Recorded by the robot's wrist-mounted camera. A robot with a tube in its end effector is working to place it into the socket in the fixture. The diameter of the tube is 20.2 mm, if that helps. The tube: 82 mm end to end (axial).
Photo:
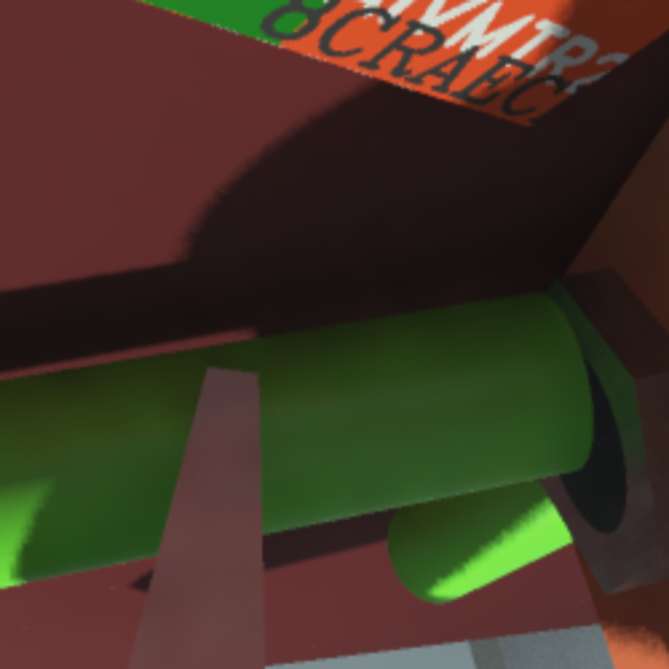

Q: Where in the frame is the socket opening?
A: x=580, y=435

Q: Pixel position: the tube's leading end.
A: x=552, y=380

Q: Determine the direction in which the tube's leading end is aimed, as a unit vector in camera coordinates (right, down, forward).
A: [0.97, -0.11, 0.22]

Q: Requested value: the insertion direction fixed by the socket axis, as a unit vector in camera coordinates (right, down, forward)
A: [0.97, -0.13, 0.22]

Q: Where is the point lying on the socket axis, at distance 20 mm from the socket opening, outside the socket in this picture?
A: x=408, y=473

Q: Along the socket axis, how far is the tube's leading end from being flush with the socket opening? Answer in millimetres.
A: 0.3 mm

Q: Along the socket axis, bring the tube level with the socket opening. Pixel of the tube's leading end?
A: x=555, y=379

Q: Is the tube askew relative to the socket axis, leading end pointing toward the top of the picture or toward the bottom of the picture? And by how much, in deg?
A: 1.1 deg down

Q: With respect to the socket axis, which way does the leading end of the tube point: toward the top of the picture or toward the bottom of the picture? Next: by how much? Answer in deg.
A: 1.1 deg down

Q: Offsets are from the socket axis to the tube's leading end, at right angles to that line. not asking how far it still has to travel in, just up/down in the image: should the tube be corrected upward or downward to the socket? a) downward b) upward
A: a

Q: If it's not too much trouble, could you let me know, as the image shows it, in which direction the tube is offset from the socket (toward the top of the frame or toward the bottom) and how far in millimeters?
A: Toward the top of the frame, 6.4 mm

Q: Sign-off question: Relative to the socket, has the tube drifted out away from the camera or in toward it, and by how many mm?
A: Out away from the camera, 3.2 mm

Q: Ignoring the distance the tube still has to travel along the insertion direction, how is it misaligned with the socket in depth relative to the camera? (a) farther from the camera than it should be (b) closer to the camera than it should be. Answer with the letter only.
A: a

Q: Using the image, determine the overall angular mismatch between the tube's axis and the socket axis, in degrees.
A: 1.1
